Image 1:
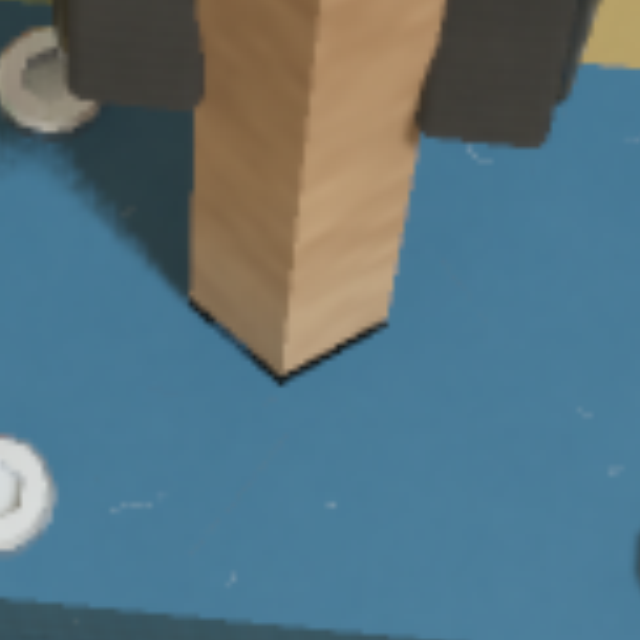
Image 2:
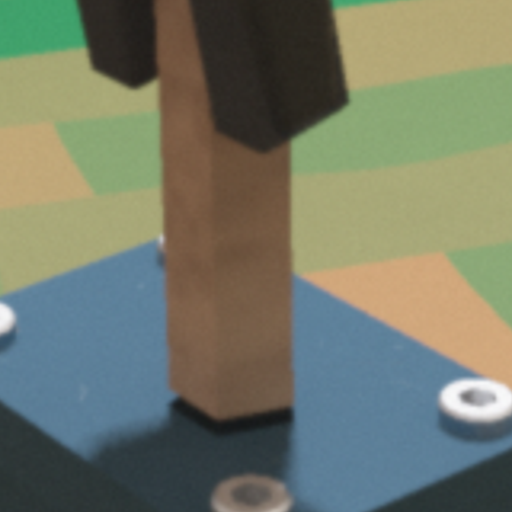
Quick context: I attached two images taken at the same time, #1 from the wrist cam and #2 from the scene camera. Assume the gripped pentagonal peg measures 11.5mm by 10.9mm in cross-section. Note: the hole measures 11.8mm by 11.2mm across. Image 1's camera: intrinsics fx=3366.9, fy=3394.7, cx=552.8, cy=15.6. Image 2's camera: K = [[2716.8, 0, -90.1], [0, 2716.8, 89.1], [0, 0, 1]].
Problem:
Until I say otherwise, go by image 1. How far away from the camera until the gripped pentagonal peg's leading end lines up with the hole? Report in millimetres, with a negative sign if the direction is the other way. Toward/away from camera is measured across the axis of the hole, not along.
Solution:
0.1
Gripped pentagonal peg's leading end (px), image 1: [292, 276]
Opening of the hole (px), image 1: [291, 285]
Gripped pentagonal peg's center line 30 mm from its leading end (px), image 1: [313, 68]
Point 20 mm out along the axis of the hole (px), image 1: [305, 154]
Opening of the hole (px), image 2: [236, 402]
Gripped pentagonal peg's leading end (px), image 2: [236, 386]
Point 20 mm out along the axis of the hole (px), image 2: [231, 202]
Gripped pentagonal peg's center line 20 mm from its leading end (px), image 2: [231, 185]
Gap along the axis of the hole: 1.6 mm
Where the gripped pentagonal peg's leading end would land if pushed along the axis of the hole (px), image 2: [236, 402]
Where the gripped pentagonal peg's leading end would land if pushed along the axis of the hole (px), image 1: [291, 286]
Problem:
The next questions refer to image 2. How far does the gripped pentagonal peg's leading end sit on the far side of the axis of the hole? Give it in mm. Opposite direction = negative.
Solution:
0.0
